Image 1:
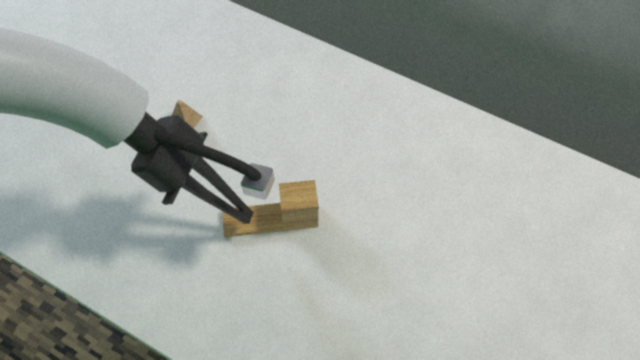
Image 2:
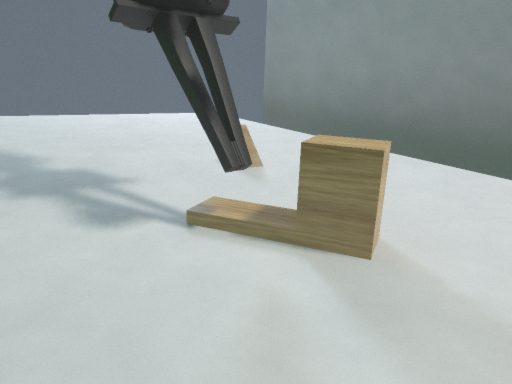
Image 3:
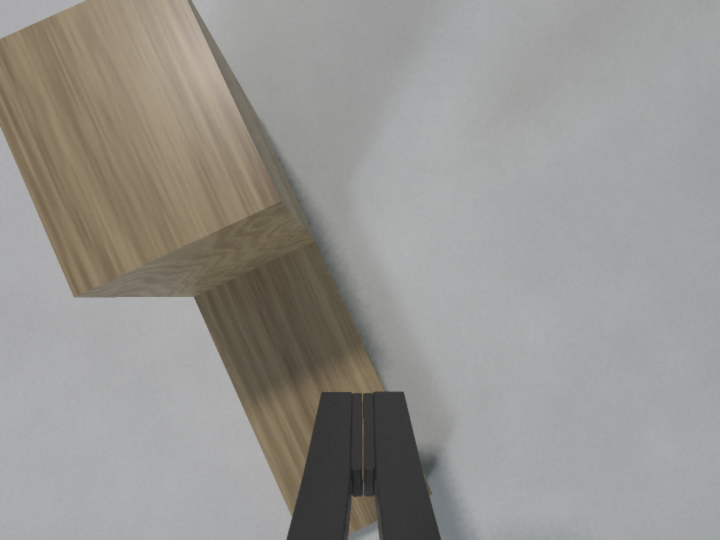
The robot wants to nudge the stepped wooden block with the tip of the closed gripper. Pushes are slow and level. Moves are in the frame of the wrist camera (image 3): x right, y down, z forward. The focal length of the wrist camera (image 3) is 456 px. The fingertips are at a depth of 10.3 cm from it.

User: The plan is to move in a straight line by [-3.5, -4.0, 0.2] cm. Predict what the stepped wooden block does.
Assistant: It slides along with almost no turn.

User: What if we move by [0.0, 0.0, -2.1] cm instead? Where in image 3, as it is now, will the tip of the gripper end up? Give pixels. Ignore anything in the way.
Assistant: [363, 441]

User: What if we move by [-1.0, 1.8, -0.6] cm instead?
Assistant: [315, 500]

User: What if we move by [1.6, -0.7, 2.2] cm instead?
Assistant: [422, 356]

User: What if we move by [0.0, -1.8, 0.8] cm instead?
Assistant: [362, 324]

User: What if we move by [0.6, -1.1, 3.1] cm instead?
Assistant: [382, 337]
